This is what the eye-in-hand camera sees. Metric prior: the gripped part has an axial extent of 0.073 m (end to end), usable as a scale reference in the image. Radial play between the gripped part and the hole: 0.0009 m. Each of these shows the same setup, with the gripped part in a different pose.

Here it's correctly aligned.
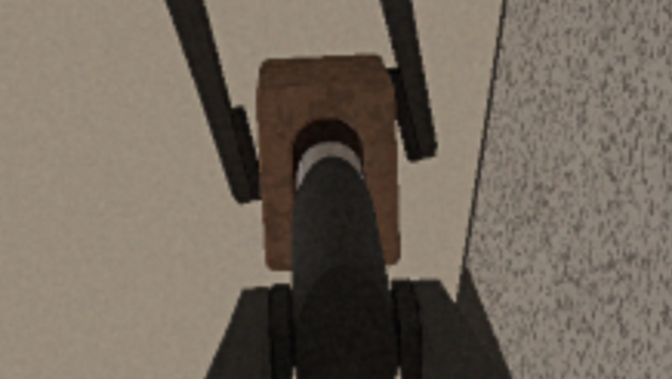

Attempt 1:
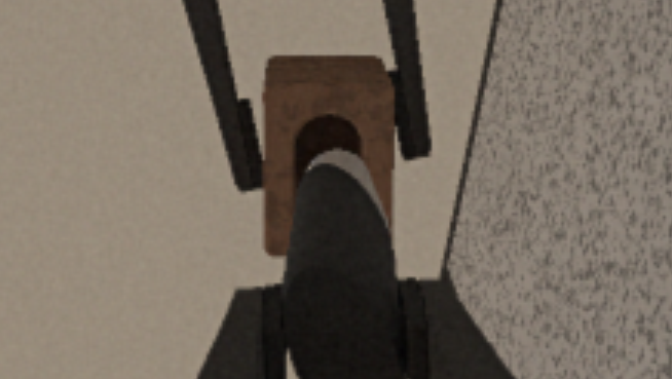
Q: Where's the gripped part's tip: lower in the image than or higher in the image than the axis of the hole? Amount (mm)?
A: Higher, 1 mm
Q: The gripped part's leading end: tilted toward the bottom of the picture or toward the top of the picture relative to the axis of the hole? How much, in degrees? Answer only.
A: Down, 1 deg
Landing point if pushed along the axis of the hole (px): [342, 165]
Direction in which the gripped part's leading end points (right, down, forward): [0.08, -0.32, 0.94]

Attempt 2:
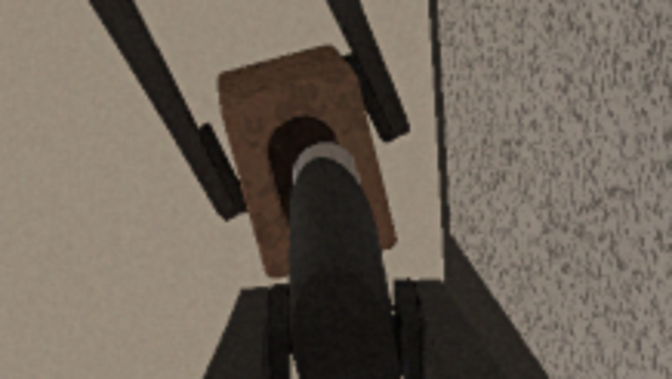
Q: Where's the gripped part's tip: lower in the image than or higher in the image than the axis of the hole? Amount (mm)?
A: Lower, 1 mm
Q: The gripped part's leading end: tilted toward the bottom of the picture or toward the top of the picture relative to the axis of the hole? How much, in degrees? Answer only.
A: Up, 1 deg
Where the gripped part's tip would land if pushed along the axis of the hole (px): [325, 181]
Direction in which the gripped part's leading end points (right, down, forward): [0.04, -0.34, 0.94]

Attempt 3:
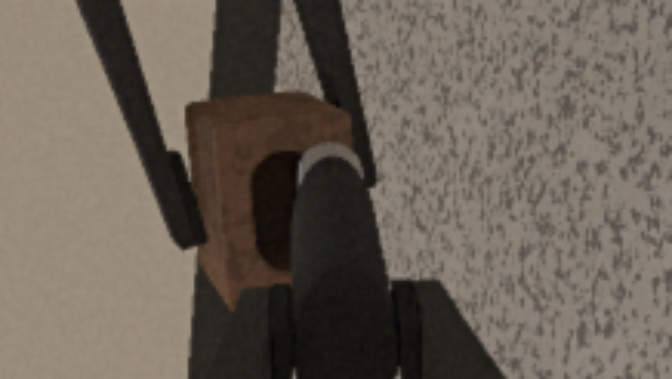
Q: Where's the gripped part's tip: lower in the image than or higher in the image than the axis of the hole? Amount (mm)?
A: Higher, 4 mm
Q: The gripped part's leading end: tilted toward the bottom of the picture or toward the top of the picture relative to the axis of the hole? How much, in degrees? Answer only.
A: Up, 4 deg
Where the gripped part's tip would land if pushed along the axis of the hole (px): [323, 187]
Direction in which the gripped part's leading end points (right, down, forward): [0.04, -0.34, 0.94]

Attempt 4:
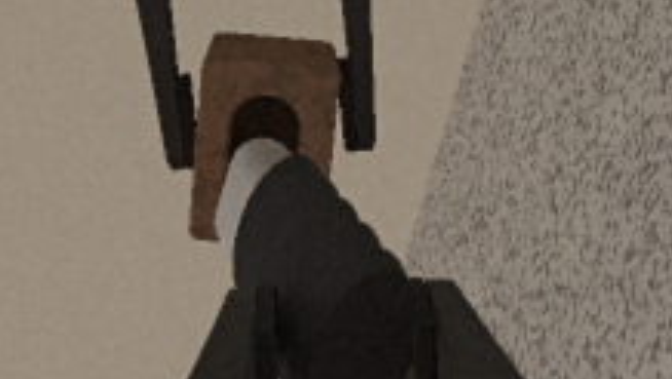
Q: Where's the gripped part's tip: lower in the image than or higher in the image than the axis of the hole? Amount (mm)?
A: Lower, 2 mm
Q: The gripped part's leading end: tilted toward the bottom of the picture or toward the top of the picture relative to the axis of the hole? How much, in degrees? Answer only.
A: Up, 1 deg
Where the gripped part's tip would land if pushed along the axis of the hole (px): [251, 169]
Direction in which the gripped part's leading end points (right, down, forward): [-0.16, -0.35, 0.92]
